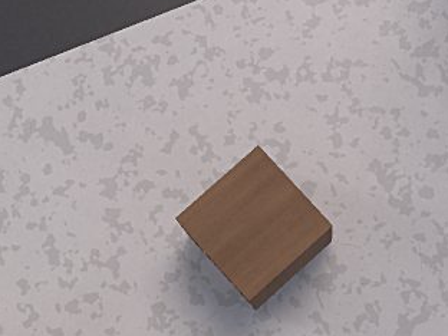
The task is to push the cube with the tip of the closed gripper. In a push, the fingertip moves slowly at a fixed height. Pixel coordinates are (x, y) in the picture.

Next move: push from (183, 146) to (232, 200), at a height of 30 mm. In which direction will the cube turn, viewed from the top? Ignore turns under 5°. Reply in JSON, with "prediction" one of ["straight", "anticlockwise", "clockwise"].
{"prediction": "straight"}
